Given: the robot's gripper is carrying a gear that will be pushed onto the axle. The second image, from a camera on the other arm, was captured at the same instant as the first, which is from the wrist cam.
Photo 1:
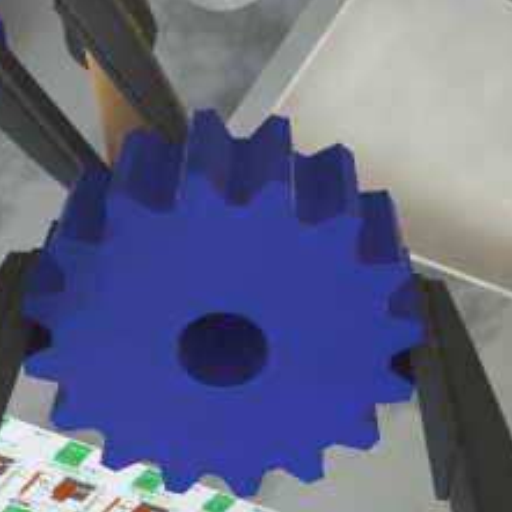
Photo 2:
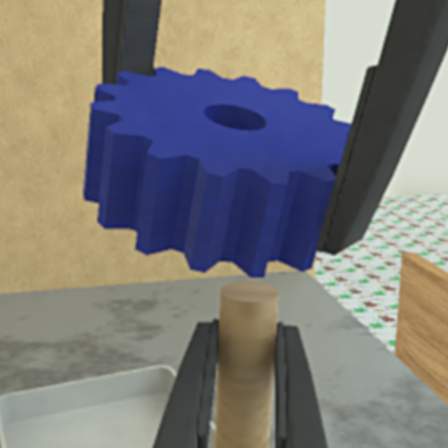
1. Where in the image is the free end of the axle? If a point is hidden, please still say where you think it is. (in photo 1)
(157,210)
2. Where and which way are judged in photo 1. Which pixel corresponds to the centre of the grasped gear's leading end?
(229,271)
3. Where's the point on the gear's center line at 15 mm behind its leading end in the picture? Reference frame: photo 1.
(224,332)
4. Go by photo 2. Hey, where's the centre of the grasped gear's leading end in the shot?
(219,201)
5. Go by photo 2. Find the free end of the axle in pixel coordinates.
(249,291)
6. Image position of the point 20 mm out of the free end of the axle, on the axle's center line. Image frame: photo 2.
(254,198)
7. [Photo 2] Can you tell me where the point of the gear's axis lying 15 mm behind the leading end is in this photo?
(232,135)
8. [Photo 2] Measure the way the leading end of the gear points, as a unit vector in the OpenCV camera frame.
[-0.21, 0.85, 0.48]
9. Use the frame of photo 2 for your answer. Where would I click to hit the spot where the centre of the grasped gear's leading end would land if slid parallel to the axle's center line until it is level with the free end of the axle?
(216,283)
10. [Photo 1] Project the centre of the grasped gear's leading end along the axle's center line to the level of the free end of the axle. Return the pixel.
(205,199)
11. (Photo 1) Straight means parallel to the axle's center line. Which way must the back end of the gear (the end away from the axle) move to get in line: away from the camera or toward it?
Away from the camera
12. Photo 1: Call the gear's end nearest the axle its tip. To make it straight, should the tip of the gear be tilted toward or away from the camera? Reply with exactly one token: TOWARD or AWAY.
TOWARD
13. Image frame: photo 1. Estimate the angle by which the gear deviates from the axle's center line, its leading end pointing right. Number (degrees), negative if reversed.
13
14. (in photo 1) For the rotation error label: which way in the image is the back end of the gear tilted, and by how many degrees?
Left, 13°
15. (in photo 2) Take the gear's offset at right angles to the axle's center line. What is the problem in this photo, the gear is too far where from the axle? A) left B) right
A
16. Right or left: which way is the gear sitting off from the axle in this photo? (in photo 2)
left
